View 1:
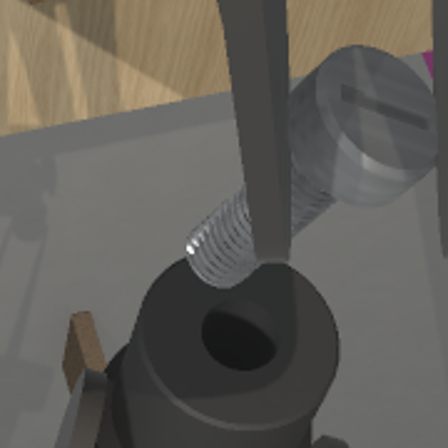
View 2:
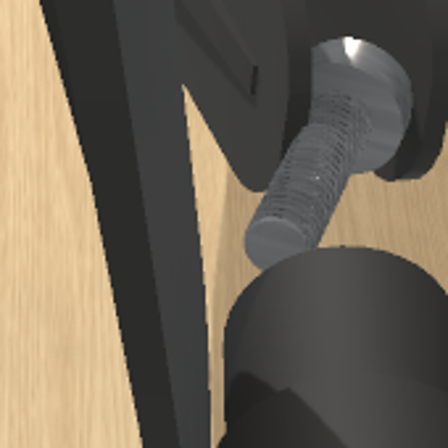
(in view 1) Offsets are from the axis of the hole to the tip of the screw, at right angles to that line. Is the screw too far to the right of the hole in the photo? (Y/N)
N
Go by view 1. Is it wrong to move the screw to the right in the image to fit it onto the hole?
No
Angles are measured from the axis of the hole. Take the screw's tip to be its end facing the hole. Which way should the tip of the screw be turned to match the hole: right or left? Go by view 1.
Right
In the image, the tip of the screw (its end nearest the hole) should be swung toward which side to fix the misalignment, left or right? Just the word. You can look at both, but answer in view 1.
right
